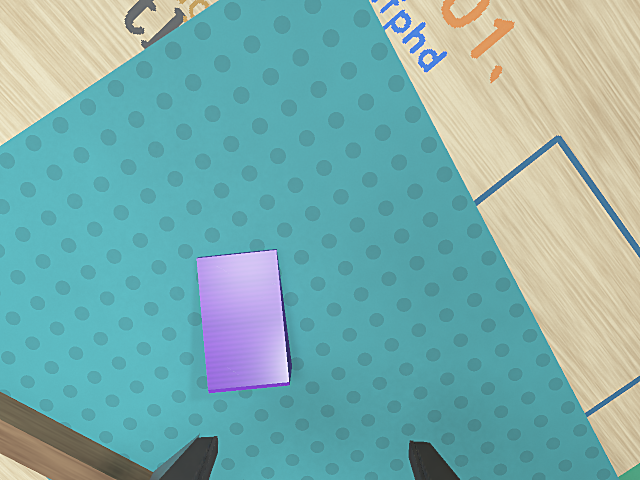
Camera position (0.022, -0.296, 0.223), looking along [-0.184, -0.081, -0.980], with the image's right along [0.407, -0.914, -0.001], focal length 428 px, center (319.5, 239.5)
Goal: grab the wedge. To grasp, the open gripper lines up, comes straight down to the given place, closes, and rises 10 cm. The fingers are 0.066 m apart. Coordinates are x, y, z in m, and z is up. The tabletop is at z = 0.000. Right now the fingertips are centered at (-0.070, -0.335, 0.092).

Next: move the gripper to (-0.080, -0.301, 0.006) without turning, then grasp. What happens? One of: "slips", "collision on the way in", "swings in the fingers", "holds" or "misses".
holds

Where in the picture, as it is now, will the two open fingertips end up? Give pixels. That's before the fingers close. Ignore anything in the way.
(189, 329) and (311, 332)

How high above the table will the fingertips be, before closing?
0.006 m
